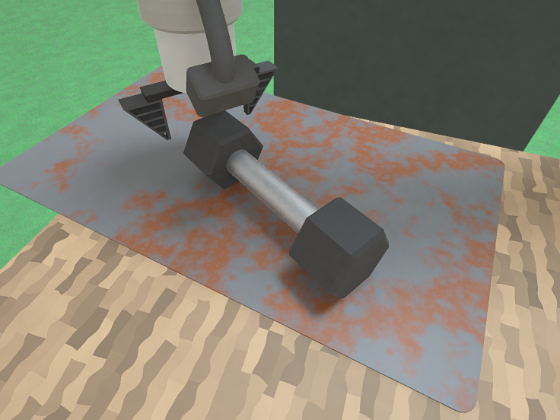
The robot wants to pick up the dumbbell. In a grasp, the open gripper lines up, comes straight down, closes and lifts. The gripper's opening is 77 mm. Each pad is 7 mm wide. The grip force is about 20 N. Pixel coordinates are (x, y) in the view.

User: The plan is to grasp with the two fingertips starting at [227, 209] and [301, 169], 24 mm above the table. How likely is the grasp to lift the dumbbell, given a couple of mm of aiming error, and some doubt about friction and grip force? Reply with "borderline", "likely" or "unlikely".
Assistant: borderline
